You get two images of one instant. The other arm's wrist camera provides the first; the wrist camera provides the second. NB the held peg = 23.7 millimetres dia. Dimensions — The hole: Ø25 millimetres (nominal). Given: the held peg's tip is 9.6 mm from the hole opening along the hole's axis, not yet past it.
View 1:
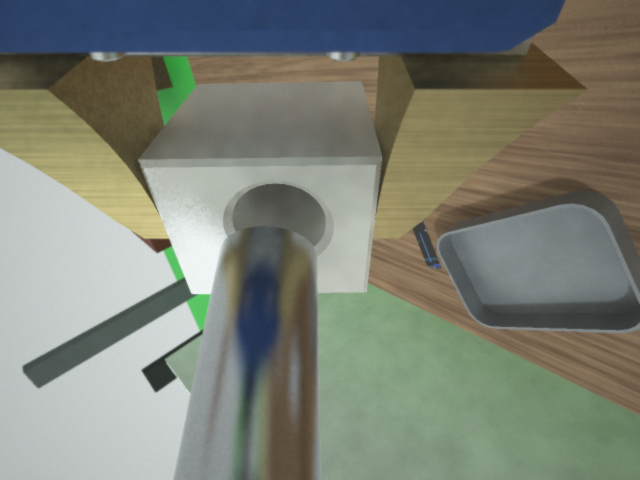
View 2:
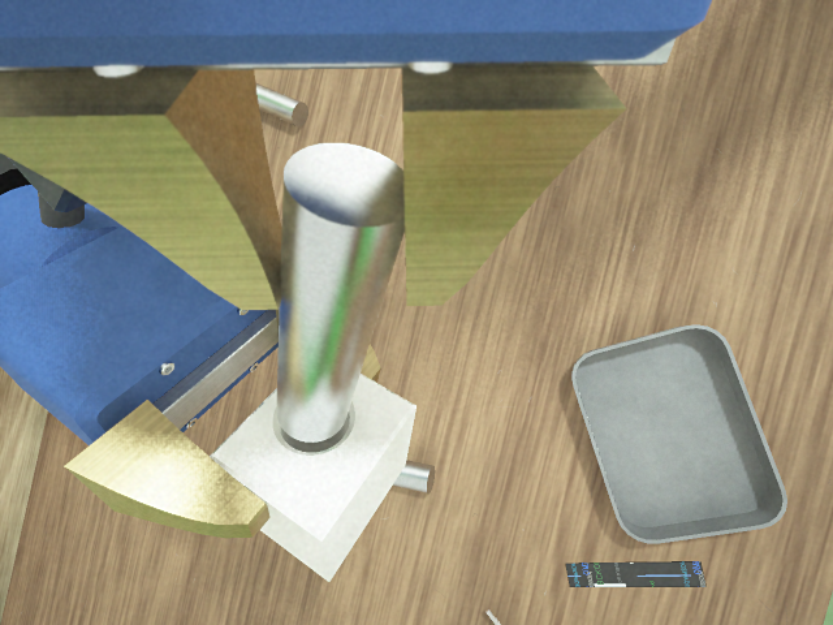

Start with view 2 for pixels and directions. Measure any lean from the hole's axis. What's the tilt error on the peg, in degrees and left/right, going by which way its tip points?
7.4° left
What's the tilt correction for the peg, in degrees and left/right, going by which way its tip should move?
7.4° right
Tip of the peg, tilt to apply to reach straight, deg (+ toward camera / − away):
6.3°
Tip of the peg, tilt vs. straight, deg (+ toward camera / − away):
-6.3°
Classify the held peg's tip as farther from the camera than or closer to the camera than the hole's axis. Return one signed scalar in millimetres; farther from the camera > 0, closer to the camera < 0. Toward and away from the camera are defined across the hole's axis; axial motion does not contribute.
-2
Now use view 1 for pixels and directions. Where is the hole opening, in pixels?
[278, 228]
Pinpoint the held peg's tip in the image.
[269, 257]
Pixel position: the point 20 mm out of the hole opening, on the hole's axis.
[270, 286]
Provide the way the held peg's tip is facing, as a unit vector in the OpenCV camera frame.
[-0.02, -0.78, 0.63]
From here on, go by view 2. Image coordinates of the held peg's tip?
[312, 408]
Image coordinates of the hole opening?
[314, 417]
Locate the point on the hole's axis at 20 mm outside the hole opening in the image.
[310, 386]
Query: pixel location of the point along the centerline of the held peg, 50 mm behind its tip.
[327, 323]
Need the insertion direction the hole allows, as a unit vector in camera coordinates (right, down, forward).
[-0.10, 0.67, 0.74]
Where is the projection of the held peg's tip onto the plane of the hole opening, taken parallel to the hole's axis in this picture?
[314, 422]
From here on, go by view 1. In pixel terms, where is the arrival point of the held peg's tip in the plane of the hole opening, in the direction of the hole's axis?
[273, 232]
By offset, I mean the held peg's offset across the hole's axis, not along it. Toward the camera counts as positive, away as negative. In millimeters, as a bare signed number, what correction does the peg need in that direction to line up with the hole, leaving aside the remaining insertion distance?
2
